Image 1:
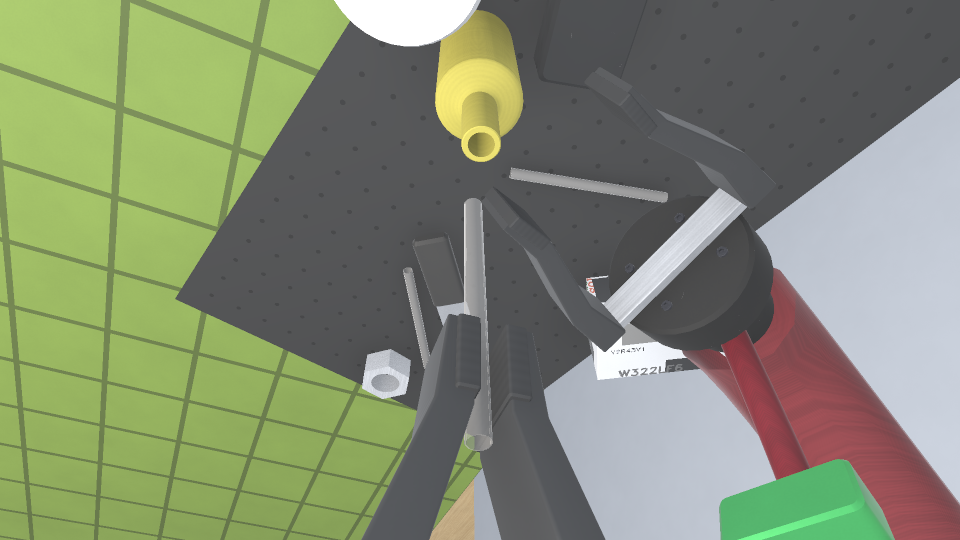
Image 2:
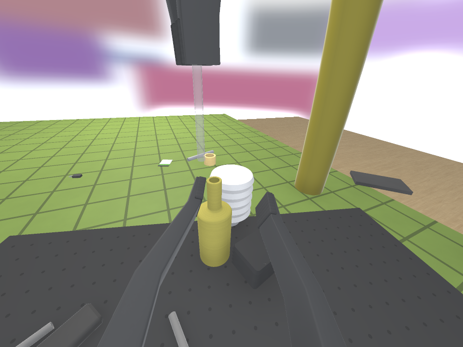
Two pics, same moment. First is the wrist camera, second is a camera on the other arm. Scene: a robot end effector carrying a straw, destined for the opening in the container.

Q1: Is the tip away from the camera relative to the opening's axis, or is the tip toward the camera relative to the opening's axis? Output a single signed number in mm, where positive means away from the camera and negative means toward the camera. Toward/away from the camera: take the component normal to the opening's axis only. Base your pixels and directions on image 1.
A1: 11
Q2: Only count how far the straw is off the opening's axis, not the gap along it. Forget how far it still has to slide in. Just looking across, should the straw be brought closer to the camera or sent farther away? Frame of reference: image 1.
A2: closer
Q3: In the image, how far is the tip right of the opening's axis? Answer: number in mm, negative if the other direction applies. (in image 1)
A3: -4
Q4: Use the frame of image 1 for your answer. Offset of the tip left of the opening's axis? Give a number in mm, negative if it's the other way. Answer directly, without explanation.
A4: 4
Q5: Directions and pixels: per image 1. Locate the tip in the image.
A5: (472, 205)
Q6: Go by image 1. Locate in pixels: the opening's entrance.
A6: (481, 144)
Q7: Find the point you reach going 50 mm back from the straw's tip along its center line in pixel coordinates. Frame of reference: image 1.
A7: (475, 305)
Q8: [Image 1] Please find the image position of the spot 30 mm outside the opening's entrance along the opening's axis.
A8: (483, 188)
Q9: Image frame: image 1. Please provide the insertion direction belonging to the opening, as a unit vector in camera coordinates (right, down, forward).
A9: [-0.02, -0.63, 0.77]
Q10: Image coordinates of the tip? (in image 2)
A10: (201, 160)
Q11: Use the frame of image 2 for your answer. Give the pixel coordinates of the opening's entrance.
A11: (214, 180)
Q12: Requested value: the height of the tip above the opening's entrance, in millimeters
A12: 23 mm
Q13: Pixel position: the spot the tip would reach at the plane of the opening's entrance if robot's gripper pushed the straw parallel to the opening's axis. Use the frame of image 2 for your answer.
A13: (202, 183)
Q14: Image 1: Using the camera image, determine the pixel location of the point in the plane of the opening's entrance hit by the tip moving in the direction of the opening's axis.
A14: (472, 172)
